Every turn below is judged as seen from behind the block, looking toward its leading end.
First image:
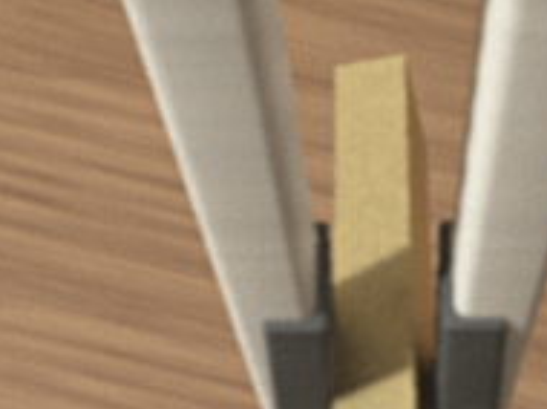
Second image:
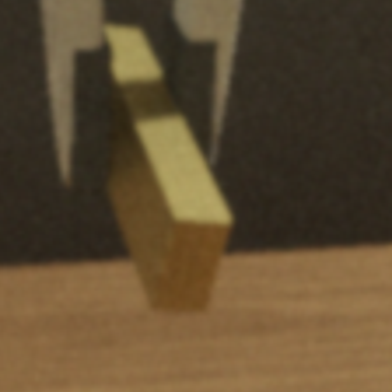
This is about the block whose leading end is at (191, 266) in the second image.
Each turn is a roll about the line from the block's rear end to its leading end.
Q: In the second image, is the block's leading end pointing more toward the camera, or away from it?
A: toward

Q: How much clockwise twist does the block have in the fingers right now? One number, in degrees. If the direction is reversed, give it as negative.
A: -11.7
